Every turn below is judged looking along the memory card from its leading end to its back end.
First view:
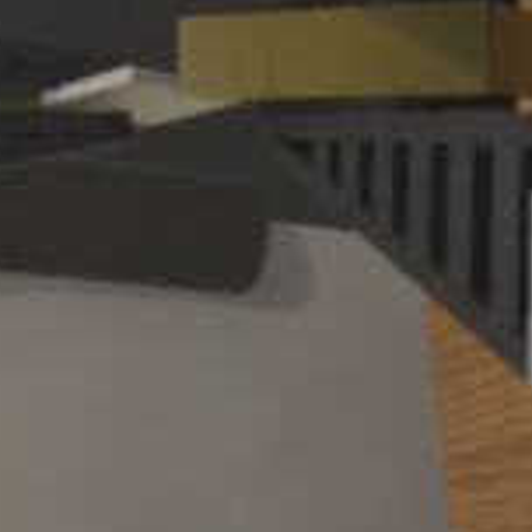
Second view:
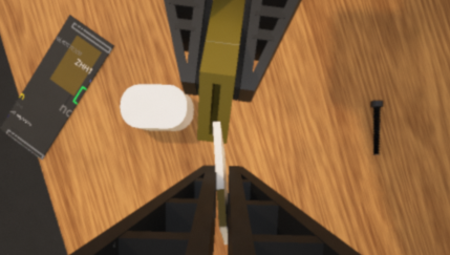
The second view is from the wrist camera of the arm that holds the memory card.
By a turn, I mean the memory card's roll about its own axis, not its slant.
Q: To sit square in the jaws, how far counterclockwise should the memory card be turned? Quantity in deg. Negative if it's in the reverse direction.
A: +4
